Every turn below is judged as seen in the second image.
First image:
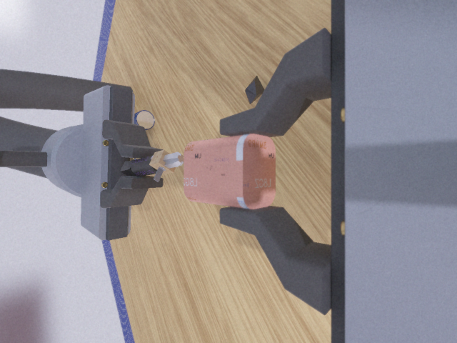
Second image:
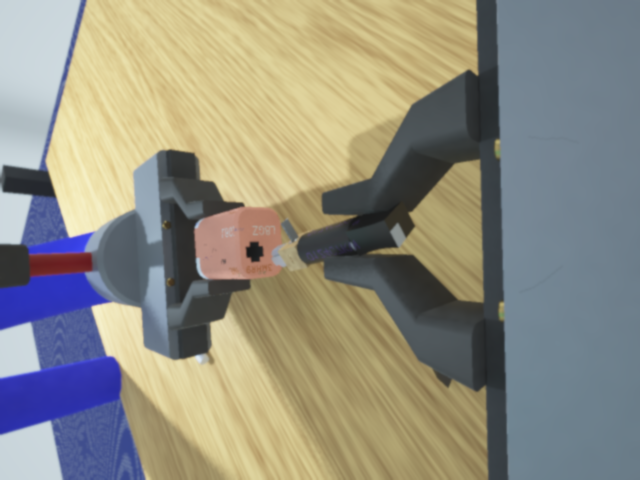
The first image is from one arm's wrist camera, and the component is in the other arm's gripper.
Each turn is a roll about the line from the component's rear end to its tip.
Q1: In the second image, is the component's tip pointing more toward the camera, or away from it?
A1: Away
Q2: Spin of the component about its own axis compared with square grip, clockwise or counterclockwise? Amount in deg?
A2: 30 deg counterclockwise
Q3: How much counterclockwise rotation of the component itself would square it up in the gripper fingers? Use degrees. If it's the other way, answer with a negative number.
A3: -30
